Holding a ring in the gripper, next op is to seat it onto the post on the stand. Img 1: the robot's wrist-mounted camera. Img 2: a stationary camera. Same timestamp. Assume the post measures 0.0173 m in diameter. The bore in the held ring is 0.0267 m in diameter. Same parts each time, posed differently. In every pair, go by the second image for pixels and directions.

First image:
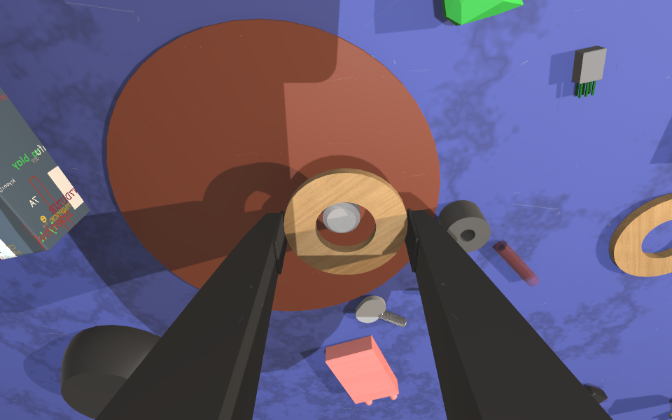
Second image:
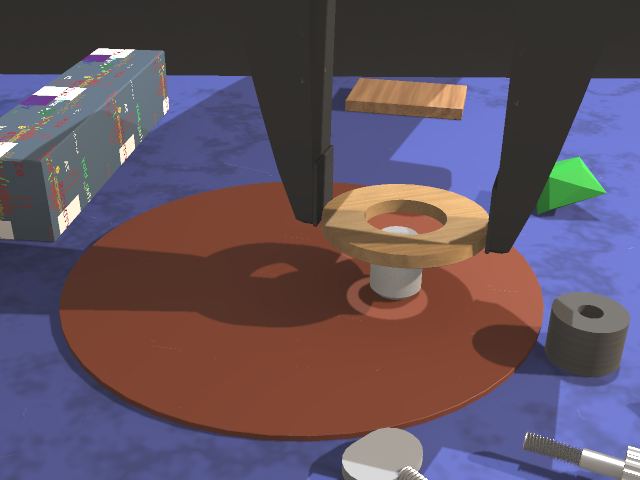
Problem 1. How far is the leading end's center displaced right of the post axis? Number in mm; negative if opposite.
2.0
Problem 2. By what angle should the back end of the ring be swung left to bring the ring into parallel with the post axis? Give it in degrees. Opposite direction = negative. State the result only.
0
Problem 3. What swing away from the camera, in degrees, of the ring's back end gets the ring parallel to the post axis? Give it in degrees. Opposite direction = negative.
-1
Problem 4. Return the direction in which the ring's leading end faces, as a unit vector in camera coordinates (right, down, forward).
[-0.01, 0.89, 0.45]
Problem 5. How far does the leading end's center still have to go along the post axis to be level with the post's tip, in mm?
2.4 mm

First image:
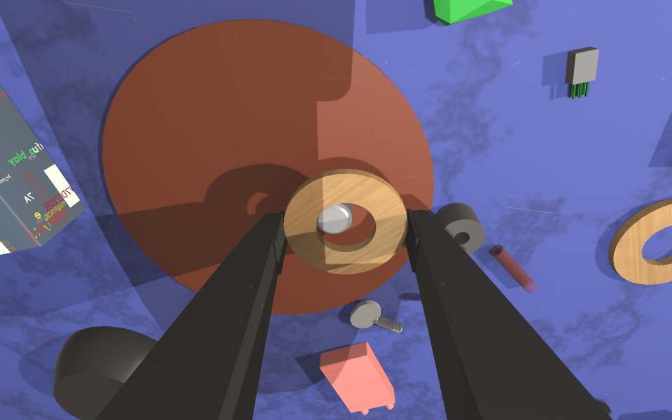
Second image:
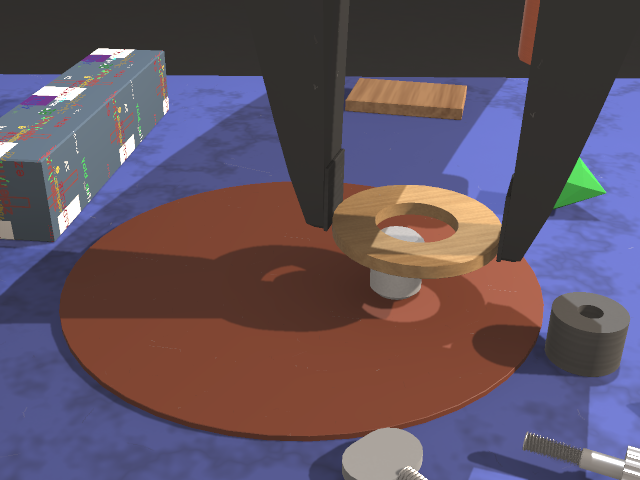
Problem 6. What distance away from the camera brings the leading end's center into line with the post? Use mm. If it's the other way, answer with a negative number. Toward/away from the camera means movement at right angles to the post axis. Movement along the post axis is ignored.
1.1
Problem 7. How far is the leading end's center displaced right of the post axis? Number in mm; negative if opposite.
5.5
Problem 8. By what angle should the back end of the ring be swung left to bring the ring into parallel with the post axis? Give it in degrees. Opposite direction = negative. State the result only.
1
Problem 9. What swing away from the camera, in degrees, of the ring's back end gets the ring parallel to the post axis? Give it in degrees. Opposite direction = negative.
2
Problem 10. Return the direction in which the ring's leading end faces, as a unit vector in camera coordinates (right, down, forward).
[-0.02, 0.87, 0.50]
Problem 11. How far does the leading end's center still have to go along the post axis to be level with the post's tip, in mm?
1.5 mm

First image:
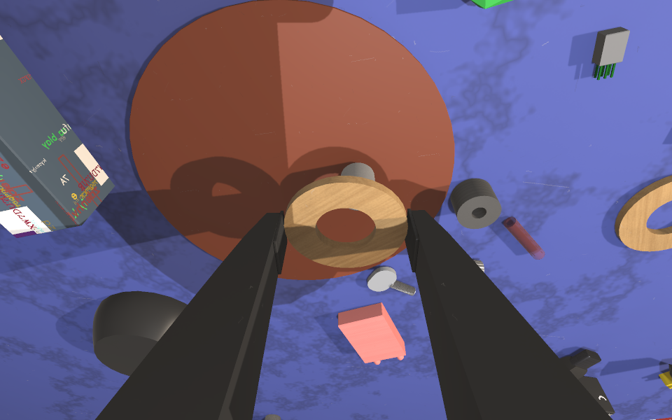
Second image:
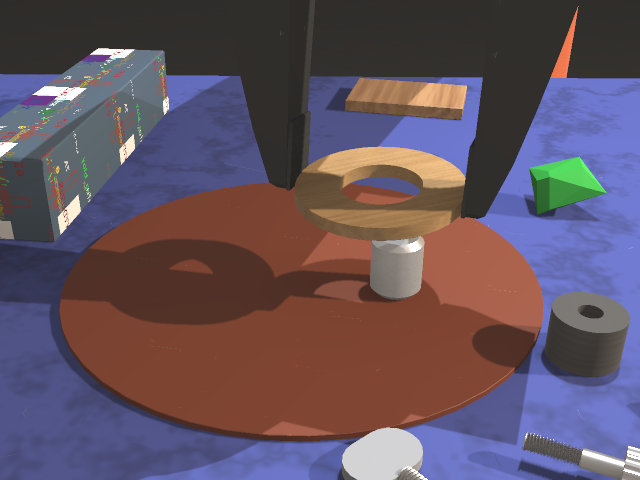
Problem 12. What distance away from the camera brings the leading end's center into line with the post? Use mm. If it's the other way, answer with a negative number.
1.0
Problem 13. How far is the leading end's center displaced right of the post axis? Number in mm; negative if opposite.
-6.4
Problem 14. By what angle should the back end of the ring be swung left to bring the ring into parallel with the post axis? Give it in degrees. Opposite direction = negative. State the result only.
-2
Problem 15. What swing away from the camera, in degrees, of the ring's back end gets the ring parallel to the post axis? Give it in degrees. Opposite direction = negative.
4
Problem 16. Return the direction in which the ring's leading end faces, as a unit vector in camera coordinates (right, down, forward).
[0.04, 0.85, 0.53]
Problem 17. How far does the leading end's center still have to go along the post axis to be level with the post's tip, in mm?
14.2 mm

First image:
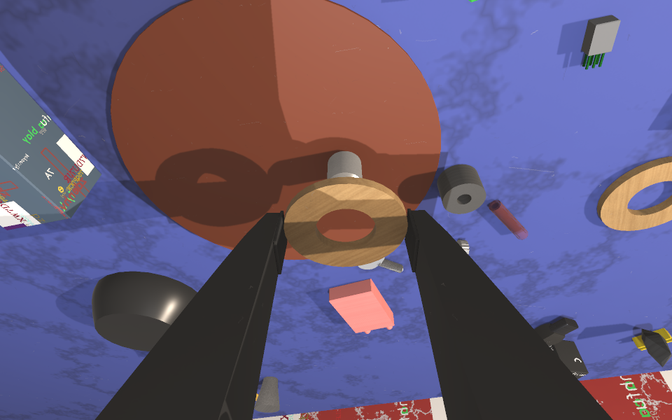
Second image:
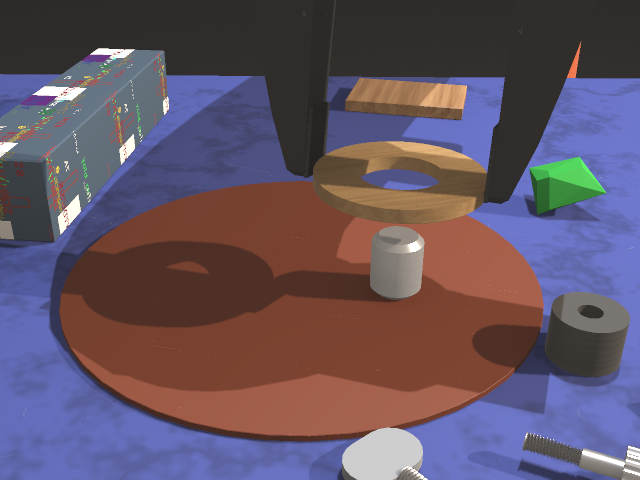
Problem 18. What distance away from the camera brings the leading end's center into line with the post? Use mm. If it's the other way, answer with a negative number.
3.0
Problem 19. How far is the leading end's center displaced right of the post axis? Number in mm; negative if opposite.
-0.6
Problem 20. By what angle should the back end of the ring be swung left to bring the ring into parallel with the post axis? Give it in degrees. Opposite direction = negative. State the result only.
0
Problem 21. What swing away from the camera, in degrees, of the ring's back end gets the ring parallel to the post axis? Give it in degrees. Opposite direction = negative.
0
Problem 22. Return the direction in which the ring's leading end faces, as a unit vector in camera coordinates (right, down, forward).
[-0.01, 0.88, 0.47]
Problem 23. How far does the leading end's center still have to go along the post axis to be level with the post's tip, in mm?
19.0 mm

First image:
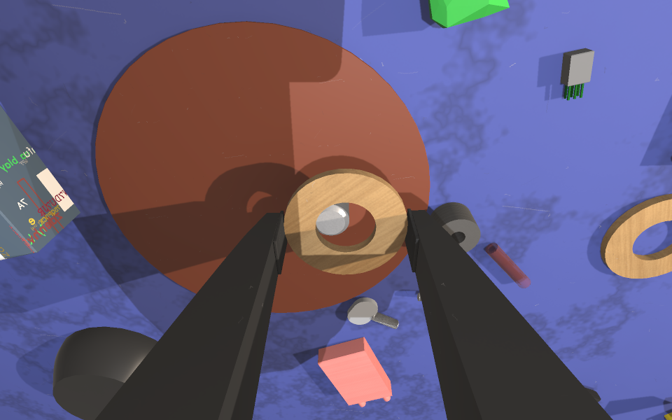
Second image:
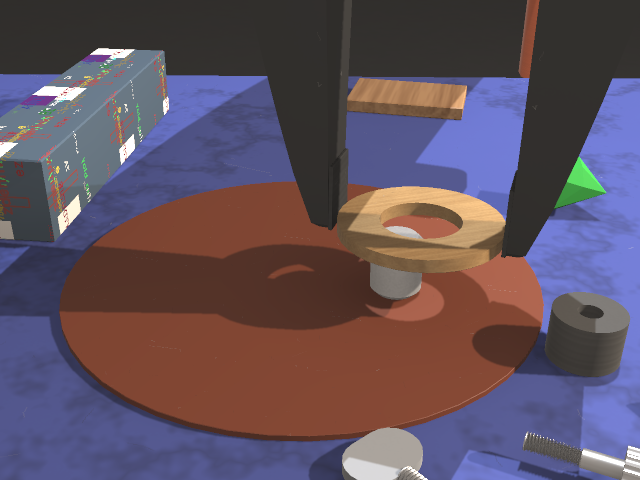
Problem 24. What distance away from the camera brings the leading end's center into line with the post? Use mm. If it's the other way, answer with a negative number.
0.1
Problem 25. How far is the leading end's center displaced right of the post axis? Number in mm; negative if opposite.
7.0
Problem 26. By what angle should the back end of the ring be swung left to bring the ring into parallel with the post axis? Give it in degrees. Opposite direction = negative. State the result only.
0
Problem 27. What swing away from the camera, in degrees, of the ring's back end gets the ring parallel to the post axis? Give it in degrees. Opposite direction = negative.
-1
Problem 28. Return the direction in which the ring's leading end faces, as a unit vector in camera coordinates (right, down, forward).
[0.00, 0.89, 0.46]
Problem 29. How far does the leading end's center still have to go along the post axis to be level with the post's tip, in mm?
1.6 mm
